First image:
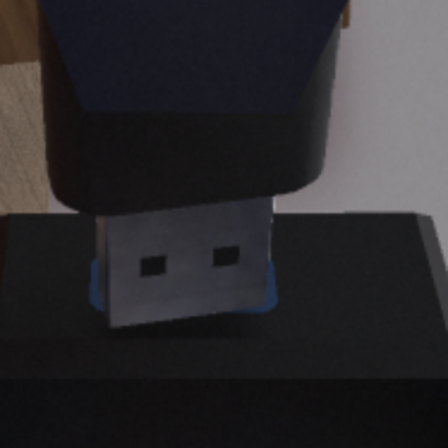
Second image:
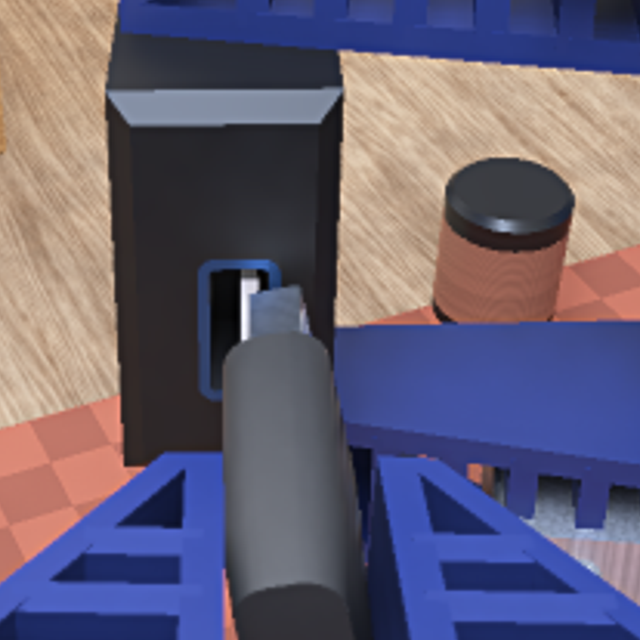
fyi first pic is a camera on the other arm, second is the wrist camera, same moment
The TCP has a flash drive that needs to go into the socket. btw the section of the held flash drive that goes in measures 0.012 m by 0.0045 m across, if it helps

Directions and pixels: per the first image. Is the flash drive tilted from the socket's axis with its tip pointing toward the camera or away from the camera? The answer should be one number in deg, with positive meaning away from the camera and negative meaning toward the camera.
0

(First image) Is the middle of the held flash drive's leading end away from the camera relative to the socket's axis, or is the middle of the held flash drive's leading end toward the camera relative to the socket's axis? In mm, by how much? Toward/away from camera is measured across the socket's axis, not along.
toward, 4.1 mm

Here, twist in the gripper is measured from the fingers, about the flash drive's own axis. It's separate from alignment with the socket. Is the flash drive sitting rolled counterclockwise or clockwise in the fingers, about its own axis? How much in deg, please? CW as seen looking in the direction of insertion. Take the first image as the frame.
counterclockwise, 13°

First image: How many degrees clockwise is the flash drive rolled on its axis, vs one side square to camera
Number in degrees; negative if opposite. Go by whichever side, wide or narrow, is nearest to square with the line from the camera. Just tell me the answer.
-14

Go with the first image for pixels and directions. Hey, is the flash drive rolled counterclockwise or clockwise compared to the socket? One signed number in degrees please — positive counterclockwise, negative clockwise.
11
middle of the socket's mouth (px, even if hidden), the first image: [182, 282]
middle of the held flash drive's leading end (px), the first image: [181, 299]
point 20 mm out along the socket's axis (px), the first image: [189, 63]
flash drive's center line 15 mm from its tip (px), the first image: [185, 135]
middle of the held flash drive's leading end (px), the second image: [286, 346]
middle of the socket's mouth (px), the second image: [239, 331]
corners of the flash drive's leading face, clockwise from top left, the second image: [247, 292], [299, 283], [324, 397], [274, 406]
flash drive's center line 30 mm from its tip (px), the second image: [299, 577]
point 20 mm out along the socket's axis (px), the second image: [240, 471]
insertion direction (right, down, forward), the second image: [0.03, -0.55, 0.83]
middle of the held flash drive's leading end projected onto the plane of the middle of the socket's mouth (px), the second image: [285, 334]
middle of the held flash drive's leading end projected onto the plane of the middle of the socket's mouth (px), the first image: [180, 317]

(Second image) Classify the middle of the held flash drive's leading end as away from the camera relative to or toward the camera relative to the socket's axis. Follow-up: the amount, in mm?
away, 0.4 mm
